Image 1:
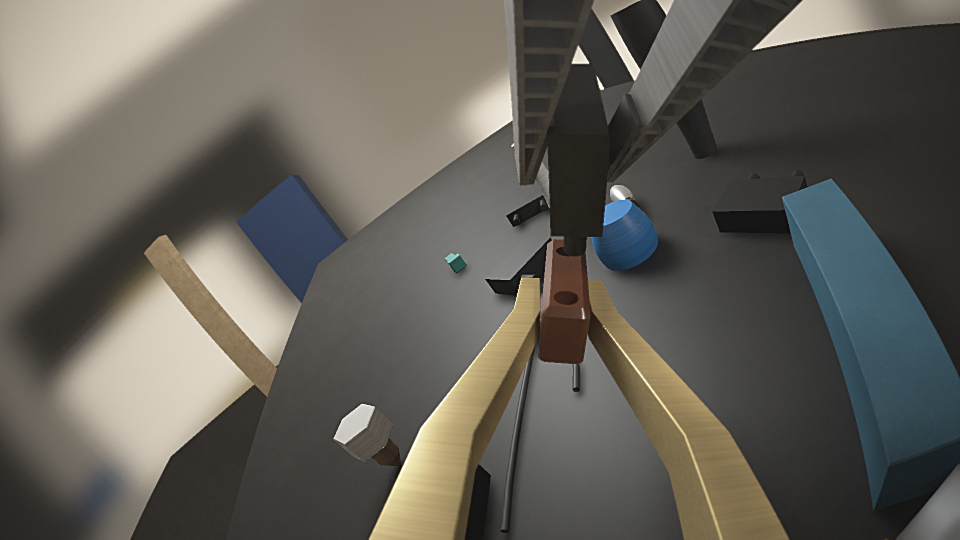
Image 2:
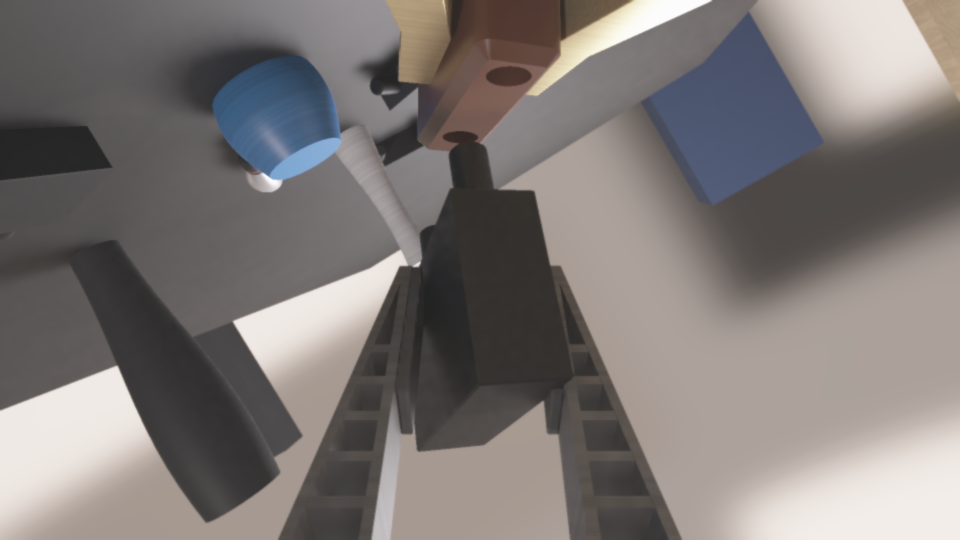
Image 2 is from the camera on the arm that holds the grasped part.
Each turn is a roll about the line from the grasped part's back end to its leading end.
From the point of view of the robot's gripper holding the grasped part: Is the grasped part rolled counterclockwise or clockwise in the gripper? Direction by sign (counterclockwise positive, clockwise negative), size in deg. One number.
-15

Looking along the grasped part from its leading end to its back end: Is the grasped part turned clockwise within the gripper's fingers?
No

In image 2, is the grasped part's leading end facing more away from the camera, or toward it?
Away

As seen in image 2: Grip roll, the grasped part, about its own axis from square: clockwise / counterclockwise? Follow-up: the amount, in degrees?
Clockwise, 15 degrees
